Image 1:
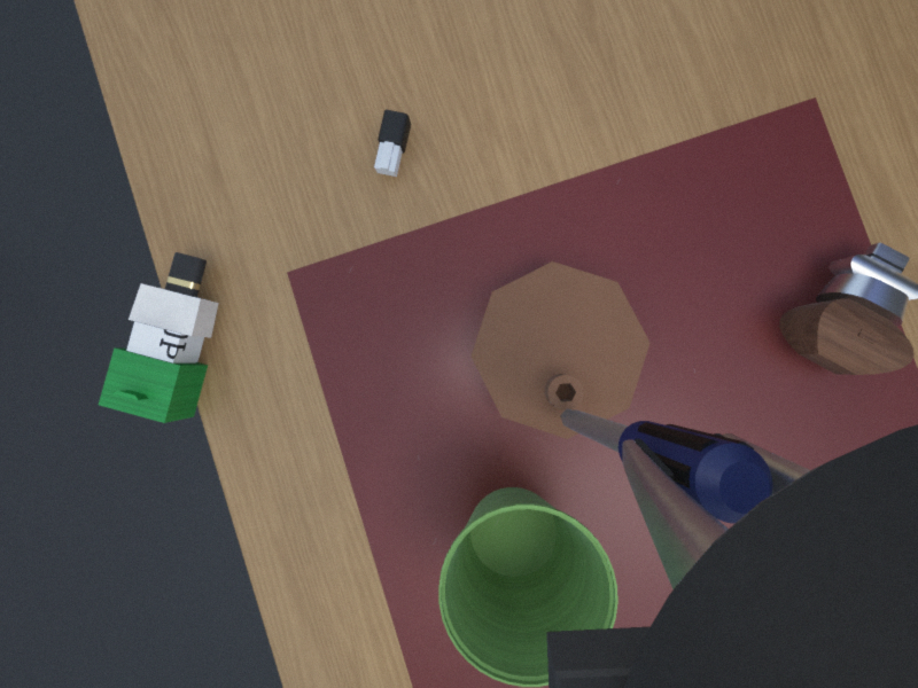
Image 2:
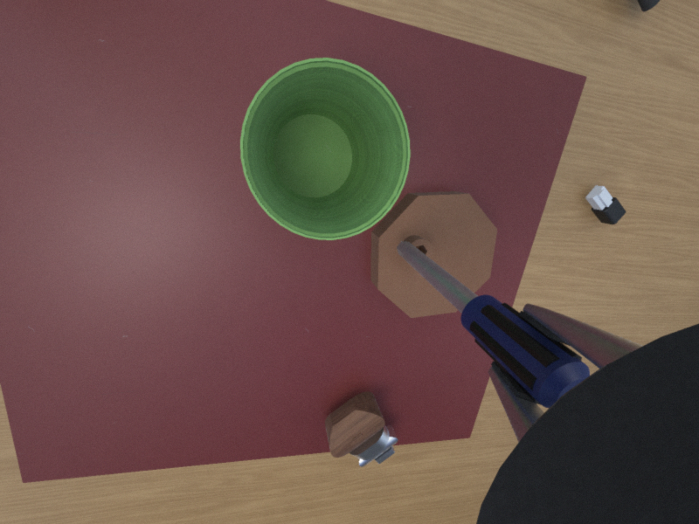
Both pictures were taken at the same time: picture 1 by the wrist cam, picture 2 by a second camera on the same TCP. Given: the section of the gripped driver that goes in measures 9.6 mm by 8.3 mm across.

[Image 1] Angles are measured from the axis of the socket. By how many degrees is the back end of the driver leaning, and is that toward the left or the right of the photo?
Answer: 3.4°, toward the right.
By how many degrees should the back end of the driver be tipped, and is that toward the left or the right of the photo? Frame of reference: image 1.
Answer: 3.4°, toward the left.
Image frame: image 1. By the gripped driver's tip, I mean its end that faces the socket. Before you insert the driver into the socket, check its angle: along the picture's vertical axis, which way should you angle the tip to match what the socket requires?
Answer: Up
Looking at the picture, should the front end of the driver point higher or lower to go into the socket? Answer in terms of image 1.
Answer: higher
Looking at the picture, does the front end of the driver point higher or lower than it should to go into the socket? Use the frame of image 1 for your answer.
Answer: lower
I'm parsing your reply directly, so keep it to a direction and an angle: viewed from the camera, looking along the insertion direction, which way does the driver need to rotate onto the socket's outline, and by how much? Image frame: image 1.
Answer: counterclockwise 16.0°
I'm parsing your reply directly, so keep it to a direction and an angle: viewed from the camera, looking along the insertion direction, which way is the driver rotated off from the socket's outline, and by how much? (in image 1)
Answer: clockwise 16.0°
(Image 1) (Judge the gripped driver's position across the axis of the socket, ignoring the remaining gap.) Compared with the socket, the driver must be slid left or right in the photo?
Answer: Left
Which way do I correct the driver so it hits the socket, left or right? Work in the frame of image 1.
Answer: left
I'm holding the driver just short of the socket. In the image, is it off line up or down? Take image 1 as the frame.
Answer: down
